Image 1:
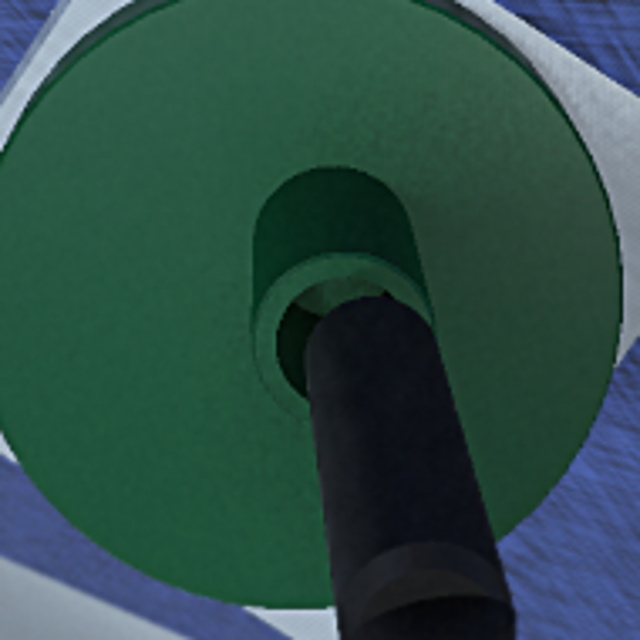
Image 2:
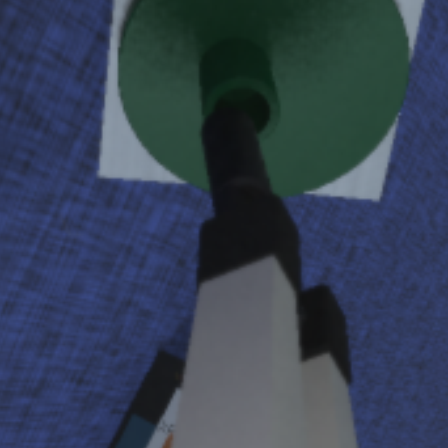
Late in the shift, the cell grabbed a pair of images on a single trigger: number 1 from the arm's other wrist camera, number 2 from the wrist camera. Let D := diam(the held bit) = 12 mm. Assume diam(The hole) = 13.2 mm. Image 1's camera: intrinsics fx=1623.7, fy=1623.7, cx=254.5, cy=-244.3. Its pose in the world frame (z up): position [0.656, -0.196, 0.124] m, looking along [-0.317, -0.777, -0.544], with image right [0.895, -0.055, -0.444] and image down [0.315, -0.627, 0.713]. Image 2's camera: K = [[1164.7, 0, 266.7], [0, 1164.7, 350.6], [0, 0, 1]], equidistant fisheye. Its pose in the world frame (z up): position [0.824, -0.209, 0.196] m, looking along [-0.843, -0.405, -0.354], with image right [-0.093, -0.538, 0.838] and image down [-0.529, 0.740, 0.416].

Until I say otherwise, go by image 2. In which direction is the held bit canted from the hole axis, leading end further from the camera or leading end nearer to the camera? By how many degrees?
3 degrees further
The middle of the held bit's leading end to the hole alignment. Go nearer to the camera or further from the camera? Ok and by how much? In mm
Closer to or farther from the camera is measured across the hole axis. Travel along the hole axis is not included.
1 mm further
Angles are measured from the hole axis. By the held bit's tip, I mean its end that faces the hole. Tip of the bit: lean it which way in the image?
Right
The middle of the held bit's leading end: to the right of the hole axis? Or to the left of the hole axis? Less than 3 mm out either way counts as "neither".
left
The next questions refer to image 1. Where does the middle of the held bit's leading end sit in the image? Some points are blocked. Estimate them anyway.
(370, 353)
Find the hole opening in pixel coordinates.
(344, 344)
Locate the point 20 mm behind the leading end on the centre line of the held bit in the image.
(397, 482)
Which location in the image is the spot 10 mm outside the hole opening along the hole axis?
(350, 394)
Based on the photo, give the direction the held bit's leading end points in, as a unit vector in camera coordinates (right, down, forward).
[-0.03, -0.14, 0.99]
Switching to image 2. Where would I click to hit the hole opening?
(241, 113)
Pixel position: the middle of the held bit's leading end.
(227, 130)
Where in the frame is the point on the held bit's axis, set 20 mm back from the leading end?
(236, 168)
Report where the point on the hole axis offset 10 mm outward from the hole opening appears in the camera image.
(244, 133)
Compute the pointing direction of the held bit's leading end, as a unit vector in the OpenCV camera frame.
[-0.12, -0.56, 0.82]
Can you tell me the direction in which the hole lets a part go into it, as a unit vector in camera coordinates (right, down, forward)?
[-0.09, -0.60, 0.79]
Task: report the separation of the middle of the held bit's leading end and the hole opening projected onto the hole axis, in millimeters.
9
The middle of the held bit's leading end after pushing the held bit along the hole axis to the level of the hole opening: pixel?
(225, 113)
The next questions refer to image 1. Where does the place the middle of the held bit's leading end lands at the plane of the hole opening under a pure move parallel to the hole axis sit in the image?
(364, 310)
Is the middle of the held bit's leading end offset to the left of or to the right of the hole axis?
right
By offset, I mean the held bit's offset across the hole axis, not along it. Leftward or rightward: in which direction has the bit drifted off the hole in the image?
Rightward
